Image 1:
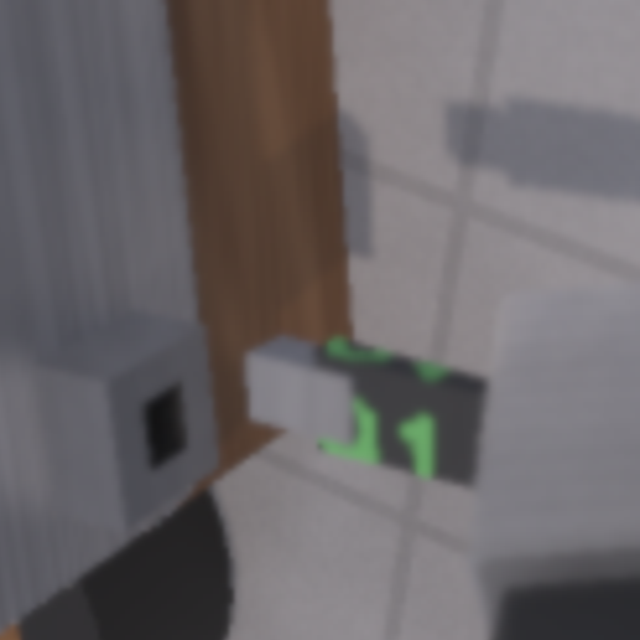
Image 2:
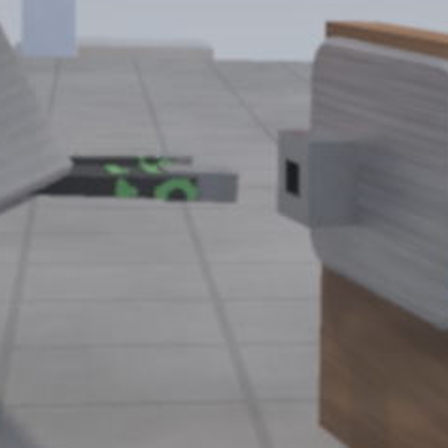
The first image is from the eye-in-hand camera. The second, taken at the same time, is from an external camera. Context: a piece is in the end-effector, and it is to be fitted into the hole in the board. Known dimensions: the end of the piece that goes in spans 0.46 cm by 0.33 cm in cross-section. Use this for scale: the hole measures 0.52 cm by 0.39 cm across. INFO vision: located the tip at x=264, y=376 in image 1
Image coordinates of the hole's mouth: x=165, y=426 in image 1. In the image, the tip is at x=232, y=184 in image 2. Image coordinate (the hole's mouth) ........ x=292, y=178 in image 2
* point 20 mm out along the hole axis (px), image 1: x=420, y=490
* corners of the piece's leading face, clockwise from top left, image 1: x=245, y=352, x=279, y=335, x=282, y=400, x=249, y=418
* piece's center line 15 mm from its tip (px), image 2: x=96, y=181
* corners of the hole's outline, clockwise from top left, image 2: x=285, y=158, x=300, y=164, x=299, y=198, x=285, y=191
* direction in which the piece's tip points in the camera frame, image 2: [0.91, 0.00, 0.42]
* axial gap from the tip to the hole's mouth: 8.9 mm
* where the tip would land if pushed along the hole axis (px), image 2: x=308, y=182
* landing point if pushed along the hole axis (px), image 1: x=153, y=351
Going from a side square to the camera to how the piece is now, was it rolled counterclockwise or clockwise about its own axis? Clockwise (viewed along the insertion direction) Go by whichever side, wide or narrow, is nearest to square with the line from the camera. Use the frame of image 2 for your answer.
clockwise
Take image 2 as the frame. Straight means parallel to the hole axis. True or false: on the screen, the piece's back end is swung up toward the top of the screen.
True
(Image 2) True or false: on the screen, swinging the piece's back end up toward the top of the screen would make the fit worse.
True
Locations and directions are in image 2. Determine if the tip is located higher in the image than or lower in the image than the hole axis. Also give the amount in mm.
lower, 0.5 mm
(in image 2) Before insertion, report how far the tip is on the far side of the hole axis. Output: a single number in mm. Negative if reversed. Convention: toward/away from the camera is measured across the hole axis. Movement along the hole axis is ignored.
-5.8
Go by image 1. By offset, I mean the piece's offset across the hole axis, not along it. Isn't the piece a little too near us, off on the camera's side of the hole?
Yes
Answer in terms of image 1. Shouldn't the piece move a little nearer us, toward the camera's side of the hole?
No
